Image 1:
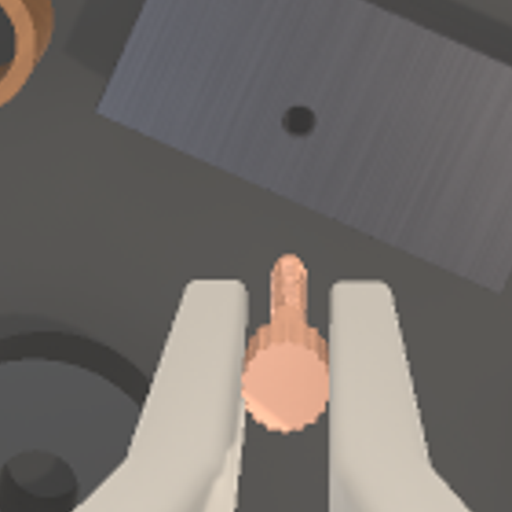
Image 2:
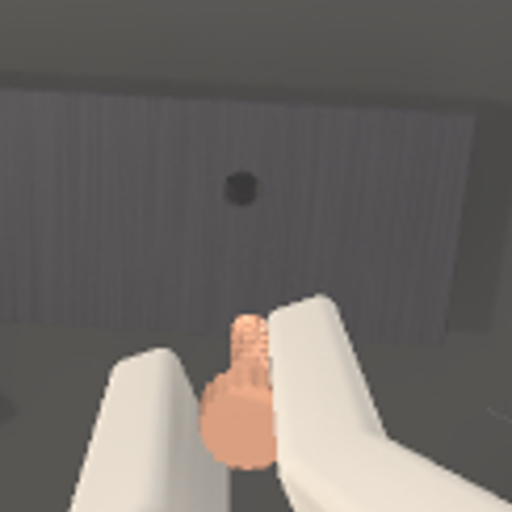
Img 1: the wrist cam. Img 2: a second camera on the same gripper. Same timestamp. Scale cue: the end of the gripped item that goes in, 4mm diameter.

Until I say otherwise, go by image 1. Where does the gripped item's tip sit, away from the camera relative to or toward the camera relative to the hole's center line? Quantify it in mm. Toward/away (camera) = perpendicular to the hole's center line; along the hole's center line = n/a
toward, 2.0 mm
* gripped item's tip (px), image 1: (289, 270)
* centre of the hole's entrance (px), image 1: (299, 121)
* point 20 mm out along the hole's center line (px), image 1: (295, 190)
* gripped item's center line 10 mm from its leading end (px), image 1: (287, 324)
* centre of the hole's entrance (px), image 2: (242, 190)
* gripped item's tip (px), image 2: (249, 328)
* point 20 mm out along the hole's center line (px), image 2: (242, 242)
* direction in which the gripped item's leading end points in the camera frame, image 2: [0.04, -0.43, 0.90]
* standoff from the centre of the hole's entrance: 41.0 mm
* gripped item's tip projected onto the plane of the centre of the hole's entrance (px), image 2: (247, 202)
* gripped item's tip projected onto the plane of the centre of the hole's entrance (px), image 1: (298, 110)

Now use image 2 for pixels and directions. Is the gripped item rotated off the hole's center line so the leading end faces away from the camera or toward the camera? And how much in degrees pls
toward, 2°
